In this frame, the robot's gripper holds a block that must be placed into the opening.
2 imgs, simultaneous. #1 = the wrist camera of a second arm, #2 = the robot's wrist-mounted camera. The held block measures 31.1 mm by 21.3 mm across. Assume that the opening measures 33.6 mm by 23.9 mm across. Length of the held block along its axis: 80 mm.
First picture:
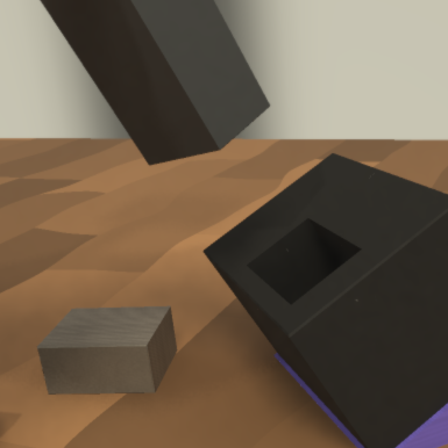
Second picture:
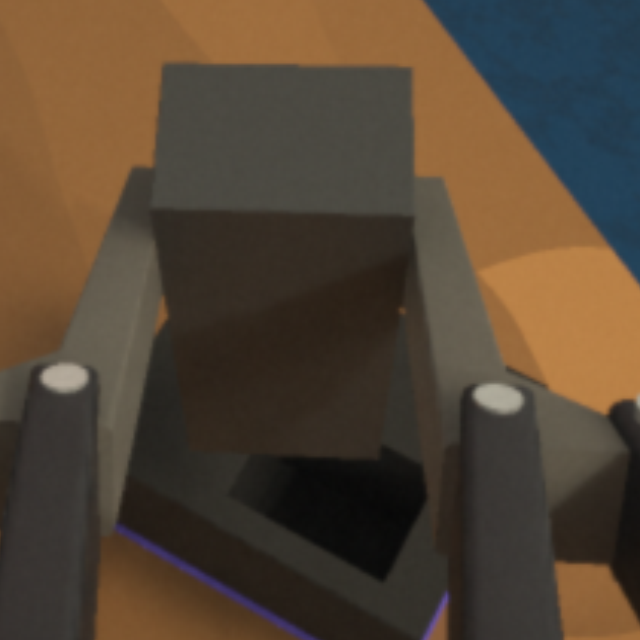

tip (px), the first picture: (208, 136)
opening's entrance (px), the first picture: (300, 257)
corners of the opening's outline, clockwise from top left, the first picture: (246, 265), (308, 217), (361, 249), (290, 305)
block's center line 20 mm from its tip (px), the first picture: (167, 68)
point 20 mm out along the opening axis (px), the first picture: (264, 202)
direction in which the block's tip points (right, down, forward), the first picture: [0.45, 0.77, 0.45]
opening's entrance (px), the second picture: (333, 485)
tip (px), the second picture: (285, 395)
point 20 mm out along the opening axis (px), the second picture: (338, 454)
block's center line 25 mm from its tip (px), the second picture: (285, 332)
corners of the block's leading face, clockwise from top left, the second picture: (197, 335), (378, 341), (378, 460), (189, 451)
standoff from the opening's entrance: 40 mm
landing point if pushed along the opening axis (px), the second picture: (282, 464)
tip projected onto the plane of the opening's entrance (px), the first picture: (282, 249)

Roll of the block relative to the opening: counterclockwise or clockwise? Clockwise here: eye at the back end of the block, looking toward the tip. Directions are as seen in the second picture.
counterclockwise

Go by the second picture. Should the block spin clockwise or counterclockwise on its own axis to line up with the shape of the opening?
clockwise

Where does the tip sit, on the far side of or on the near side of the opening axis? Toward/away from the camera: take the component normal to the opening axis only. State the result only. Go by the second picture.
far side

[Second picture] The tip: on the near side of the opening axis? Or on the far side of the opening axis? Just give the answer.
far side

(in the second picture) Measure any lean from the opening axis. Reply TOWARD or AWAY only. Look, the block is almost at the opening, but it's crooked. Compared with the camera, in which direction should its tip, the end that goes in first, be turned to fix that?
AWAY

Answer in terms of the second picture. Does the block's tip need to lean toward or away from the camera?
It needs to lean away from the camera.

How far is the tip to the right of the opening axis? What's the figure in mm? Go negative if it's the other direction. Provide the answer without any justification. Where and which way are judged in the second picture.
-10

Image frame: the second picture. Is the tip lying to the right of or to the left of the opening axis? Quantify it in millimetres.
10 mm left

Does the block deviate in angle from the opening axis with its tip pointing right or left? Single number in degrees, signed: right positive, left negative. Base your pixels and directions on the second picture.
1

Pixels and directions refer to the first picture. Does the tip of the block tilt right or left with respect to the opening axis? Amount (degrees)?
2 degrees left
